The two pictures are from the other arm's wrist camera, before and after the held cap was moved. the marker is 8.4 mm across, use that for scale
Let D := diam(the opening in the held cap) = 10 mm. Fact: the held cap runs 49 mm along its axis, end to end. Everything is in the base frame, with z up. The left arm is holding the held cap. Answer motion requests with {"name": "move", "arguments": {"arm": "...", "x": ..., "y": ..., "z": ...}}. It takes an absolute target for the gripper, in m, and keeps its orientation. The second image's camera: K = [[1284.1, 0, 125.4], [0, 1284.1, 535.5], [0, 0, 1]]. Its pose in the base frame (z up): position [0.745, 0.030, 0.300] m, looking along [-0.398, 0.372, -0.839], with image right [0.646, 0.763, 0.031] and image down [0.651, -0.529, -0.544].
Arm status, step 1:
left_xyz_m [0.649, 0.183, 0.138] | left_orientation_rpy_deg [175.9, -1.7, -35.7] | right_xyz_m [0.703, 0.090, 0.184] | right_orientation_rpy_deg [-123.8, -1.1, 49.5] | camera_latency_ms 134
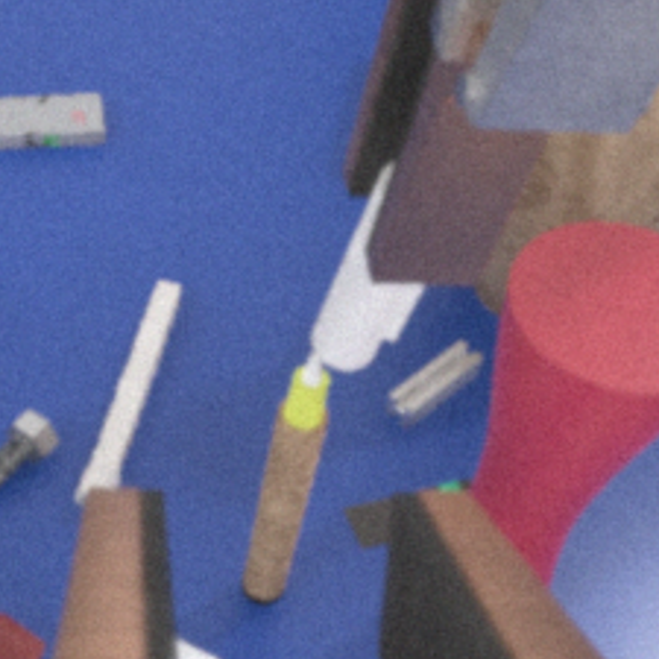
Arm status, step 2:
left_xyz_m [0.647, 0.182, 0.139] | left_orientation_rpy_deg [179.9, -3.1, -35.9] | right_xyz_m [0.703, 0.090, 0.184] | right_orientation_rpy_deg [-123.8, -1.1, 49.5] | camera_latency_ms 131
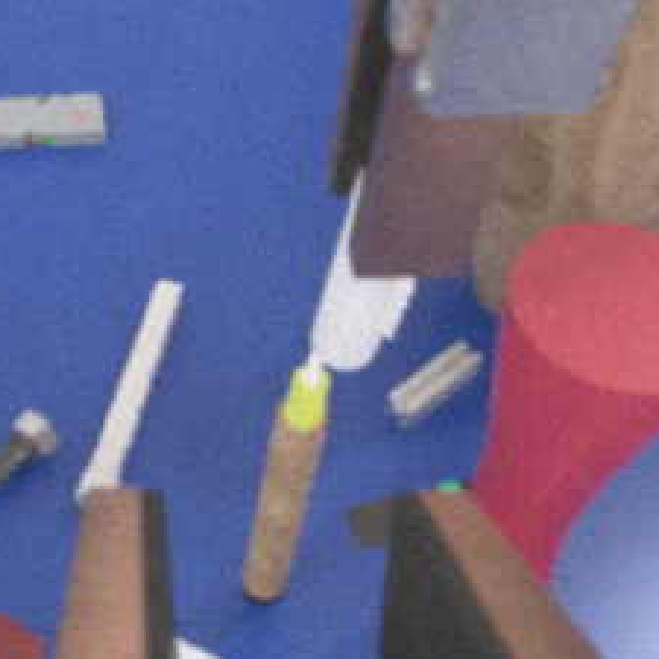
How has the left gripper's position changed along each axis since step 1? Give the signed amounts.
[-0.002, -0.001, 0.001]
